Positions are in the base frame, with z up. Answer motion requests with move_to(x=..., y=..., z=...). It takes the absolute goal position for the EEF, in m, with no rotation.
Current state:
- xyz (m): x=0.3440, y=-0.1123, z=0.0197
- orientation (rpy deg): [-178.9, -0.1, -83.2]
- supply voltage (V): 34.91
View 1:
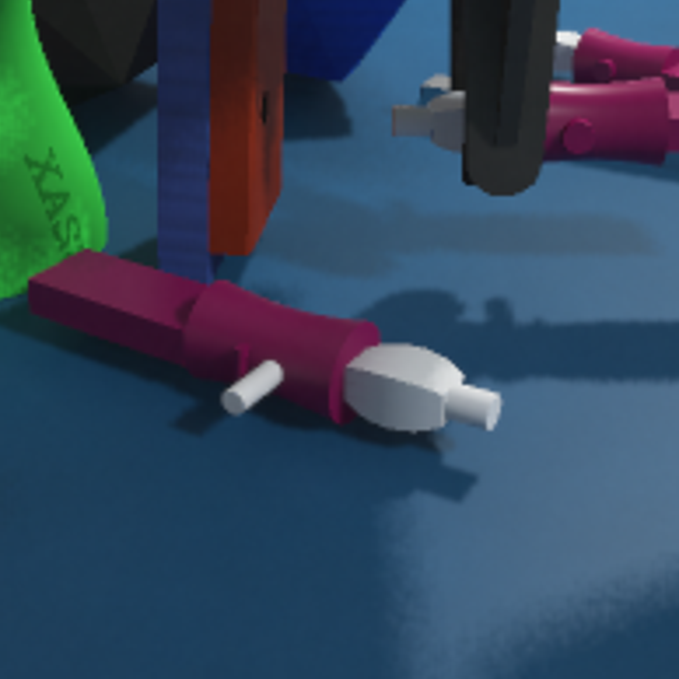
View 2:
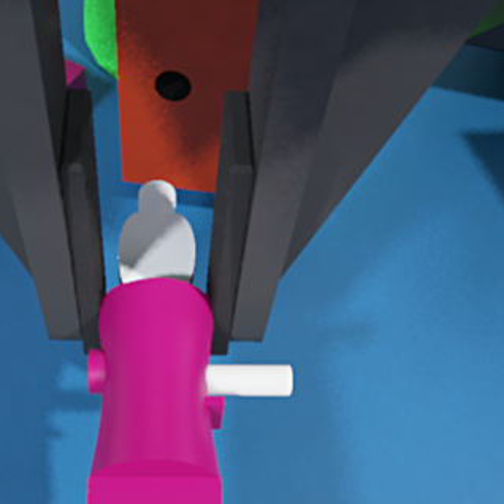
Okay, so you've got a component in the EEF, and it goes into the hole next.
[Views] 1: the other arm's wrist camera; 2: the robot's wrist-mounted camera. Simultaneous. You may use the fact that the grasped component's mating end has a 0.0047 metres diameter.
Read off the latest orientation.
[-178.9, -0.1, -83.2]
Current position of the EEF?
x=0.3440, y=-0.1123, z=0.0197
